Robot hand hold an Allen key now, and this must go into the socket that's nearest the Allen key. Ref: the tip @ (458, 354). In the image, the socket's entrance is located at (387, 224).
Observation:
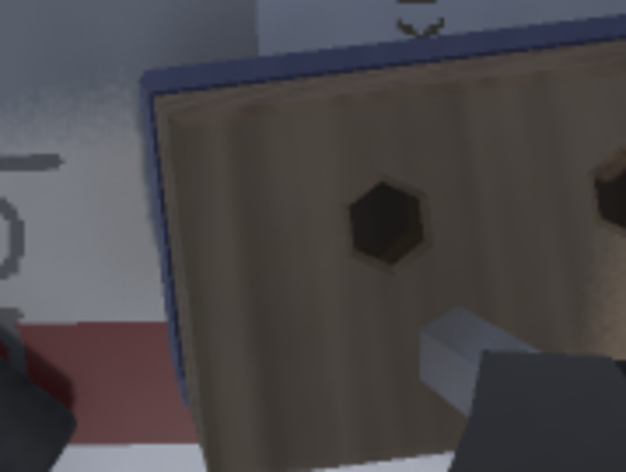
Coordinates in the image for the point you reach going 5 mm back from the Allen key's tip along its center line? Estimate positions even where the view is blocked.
(476, 366)
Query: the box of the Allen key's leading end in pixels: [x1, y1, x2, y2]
[423, 314, 492, 394]
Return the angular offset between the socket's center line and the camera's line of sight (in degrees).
12°
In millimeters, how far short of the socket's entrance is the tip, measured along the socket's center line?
Hard to tell when looking along the axis: about 22 to 39 mm. A look from the side would settle it.
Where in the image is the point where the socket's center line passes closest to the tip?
(451, 270)
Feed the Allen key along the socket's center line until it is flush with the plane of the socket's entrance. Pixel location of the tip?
(393, 293)
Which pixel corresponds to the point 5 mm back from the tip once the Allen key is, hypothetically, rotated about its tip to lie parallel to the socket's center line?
(473, 368)
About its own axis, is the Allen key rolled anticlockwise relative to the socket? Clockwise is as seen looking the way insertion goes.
No
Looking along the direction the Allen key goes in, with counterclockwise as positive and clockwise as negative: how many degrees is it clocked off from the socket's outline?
-9°
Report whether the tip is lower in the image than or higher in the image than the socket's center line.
Lower
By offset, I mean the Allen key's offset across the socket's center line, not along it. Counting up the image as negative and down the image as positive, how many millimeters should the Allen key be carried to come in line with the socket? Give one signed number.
-5.8 mm
